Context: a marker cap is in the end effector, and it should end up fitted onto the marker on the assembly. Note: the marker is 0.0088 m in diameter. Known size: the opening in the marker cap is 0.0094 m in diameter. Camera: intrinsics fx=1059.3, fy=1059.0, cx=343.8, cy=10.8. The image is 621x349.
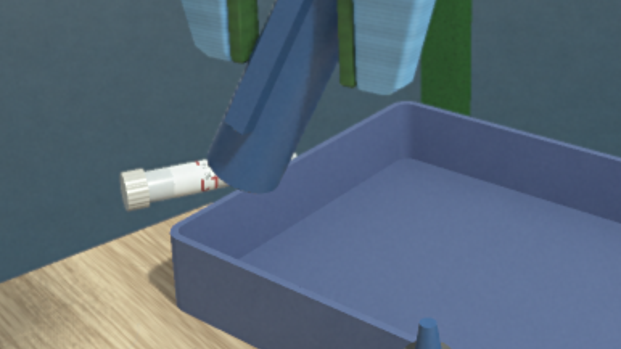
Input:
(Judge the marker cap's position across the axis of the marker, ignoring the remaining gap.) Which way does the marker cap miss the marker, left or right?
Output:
left
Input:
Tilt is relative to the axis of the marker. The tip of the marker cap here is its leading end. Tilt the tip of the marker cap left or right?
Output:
Right
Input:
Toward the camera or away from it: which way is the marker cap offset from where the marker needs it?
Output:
Away
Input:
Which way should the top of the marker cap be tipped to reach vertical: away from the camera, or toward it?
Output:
away
